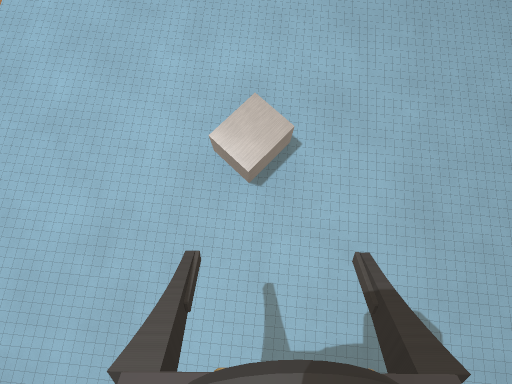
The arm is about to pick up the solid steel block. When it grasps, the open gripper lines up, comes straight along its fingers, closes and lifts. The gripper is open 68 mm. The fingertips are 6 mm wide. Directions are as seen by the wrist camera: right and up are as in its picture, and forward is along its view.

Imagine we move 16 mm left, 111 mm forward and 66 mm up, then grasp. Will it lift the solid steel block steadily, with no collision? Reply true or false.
false
